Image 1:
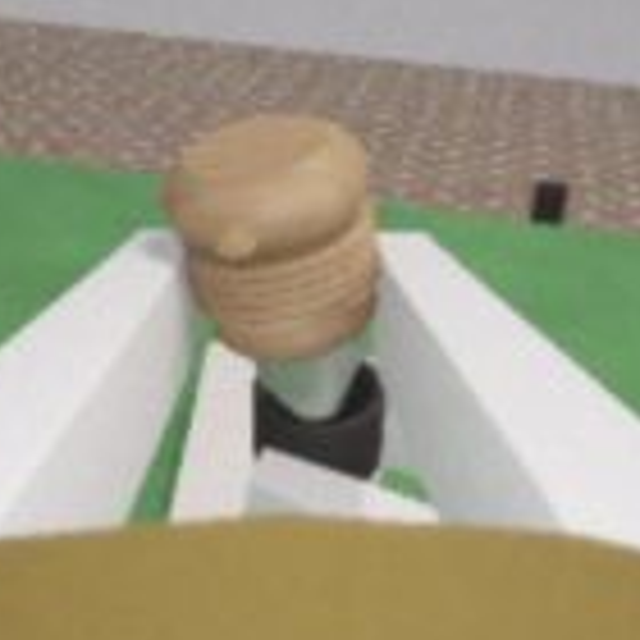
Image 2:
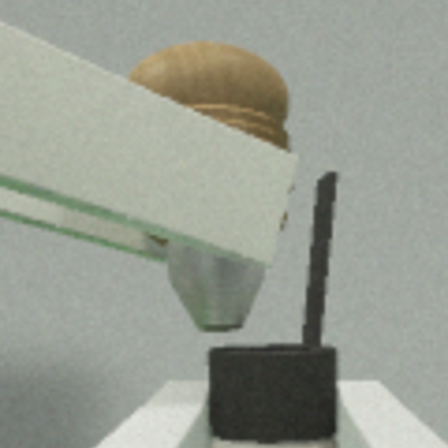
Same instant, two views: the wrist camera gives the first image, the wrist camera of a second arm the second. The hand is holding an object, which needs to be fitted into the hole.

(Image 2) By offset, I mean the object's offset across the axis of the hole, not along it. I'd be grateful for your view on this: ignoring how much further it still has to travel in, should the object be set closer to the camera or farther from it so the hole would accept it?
farther
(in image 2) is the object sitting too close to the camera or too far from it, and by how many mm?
too close to the camera, 2.3 mm
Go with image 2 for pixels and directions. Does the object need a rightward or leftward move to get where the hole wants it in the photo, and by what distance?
Rightward, 9.0 mm
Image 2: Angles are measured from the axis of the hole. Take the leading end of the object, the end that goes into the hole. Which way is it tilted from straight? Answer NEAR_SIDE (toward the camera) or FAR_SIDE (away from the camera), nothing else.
NEAR_SIDE
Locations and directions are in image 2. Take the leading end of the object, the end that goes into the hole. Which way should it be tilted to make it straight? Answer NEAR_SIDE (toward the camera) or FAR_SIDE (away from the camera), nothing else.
FAR_SIDE
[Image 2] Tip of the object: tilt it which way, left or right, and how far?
2° to the left
